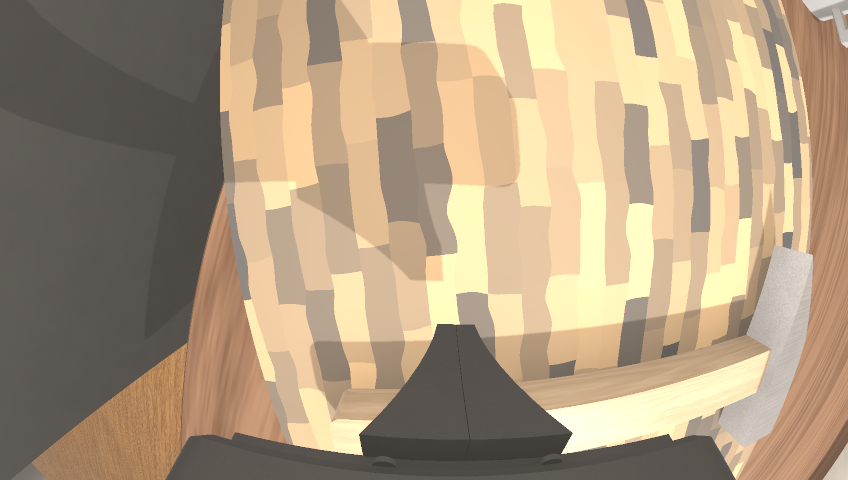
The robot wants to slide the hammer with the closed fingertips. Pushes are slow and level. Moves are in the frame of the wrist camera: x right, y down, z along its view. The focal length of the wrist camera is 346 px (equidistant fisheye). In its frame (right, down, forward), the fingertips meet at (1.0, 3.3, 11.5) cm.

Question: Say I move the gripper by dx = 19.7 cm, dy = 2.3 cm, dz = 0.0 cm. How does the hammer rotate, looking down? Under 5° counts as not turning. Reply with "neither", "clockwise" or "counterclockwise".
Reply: clockwise

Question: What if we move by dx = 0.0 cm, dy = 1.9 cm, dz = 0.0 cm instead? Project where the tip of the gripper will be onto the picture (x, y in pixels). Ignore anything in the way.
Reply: (453, 387)

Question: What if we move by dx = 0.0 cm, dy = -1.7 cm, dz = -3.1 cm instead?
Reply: (466, 305)

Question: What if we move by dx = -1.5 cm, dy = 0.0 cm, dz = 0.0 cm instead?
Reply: (409, 336)
